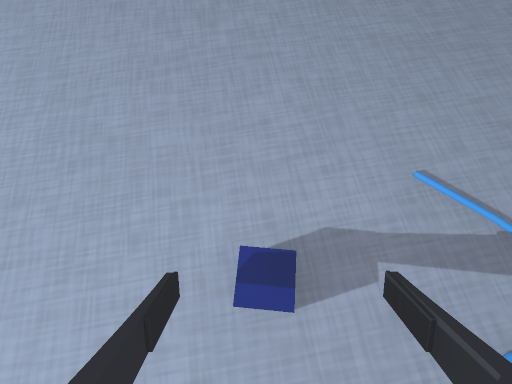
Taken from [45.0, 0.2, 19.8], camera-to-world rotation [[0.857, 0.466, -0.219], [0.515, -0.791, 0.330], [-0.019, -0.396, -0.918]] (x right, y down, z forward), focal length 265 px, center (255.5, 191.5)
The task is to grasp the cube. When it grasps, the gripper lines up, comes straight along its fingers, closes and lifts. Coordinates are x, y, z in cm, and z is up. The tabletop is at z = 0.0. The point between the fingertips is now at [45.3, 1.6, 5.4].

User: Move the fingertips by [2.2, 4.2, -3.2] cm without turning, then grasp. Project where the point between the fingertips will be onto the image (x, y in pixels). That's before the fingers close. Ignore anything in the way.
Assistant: [338, 247]

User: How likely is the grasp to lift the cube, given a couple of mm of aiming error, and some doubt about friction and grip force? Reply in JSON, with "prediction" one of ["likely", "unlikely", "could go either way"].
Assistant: {"prediction": "unlikely"}
